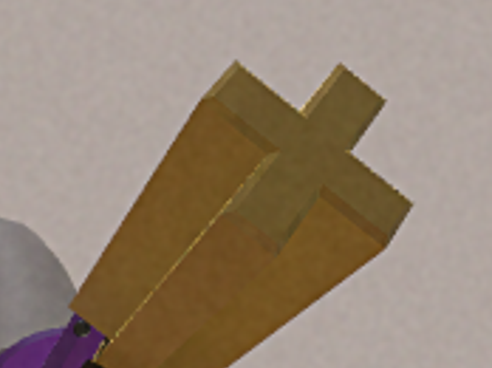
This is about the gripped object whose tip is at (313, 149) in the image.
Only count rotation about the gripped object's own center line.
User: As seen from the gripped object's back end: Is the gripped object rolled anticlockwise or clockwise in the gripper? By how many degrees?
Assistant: anticlockwise, 8°
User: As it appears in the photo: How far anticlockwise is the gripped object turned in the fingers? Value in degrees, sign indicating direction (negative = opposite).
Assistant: -8
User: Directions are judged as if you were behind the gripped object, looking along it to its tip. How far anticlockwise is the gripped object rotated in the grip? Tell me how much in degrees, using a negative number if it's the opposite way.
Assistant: 8
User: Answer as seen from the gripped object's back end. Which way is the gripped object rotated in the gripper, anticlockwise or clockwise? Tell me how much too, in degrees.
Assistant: anticlockwise, 8°
